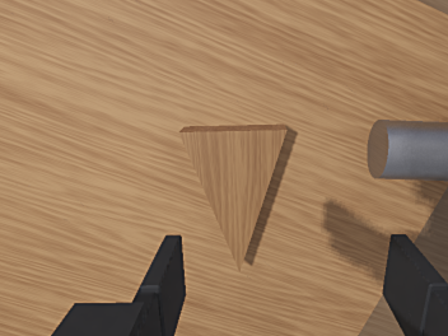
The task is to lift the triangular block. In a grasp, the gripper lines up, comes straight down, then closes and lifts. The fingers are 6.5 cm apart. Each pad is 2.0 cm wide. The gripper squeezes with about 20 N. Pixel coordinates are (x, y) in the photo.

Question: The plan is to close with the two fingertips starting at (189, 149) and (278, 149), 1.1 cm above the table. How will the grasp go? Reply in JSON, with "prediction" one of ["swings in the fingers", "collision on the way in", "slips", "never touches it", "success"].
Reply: {"prediction": "collision on the way in"}
